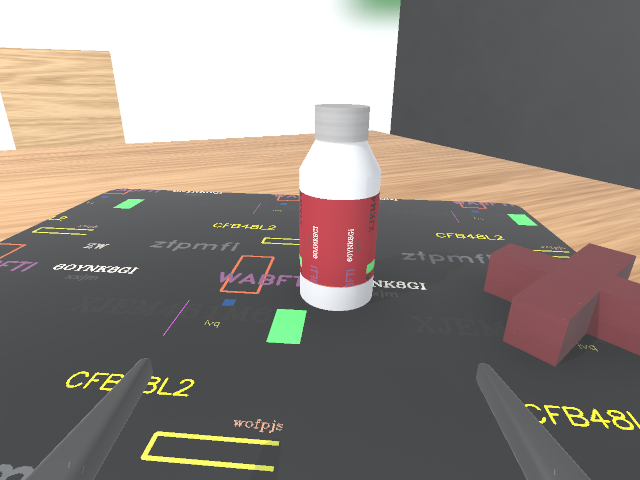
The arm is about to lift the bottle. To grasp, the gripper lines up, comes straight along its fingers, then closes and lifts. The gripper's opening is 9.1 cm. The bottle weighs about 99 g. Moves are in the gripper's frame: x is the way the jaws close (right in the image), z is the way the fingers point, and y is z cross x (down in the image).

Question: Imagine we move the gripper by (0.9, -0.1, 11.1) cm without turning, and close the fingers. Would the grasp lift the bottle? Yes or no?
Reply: No

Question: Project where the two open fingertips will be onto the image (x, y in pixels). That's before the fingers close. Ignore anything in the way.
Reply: (249, 224) and (419, 226)

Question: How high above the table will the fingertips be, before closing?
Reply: 4.9 cm

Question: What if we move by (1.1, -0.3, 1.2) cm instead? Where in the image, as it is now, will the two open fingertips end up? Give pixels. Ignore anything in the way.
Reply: (202, 333) and (500, 337)

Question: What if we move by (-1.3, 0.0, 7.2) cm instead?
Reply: (186, 255) and (390, 258)

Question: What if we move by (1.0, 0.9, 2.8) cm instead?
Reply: (216, 332) and (473, 335)

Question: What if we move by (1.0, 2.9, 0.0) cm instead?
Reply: (199, 441) and (495, 445)
